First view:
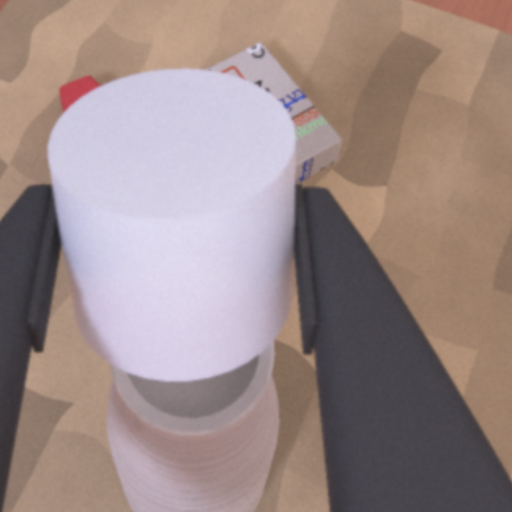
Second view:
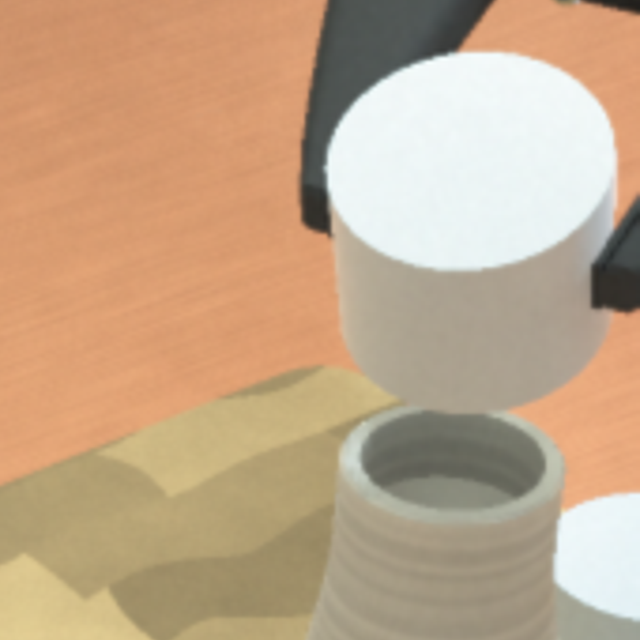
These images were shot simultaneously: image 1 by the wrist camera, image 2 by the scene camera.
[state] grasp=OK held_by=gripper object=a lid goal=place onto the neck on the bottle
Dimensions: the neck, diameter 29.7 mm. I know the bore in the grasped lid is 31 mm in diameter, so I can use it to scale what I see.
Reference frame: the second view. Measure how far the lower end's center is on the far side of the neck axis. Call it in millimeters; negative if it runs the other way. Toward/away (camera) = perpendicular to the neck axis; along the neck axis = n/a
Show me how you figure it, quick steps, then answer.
The second view: lower end at (475, 308), neck at (452, 459)
The first view: lower end at (183, 289), neck at (191, 345)
Let g be the gap along the axis, d the offset away from the second view's camera, and s the offset to the right in the second view
s ≈ 0.9 mm
In the second view it looks 19.7 mm out along the axis: 0.83 g + 0.55 d = 19.7
In the first view it looks 8.3 mm out along the axis: 0.32 g - 0.9 d - 0.31 s = 8.3
Solving: g = 24.3 mm, d = -0.9 mm
Answer: -0.9
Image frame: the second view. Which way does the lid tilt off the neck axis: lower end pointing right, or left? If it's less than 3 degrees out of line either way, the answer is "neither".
right
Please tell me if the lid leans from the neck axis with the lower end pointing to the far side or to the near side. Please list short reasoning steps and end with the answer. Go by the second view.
If it were straight, the lid would be seen about 59° from end-on
It's seen about 38° from end-on
Its back end leans 59 - 38 = 21° to the near side, so its lower end points to the far side
Answer: far side
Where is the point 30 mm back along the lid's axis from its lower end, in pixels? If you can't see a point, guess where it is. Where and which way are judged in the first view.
(171, 134)
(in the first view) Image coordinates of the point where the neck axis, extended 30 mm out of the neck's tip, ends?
(190, 278)
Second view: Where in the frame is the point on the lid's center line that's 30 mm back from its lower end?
(469, 159)
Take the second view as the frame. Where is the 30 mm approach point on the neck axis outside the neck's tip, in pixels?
(472, 266)
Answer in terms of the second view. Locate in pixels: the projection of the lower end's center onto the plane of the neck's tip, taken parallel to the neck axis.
(458, 464)
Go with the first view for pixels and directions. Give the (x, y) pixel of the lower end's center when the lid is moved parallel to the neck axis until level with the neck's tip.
(185, 342)
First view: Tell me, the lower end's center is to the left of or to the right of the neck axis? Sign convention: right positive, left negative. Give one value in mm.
-1.2
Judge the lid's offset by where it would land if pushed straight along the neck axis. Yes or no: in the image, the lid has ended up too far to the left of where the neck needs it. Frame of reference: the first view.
Yes
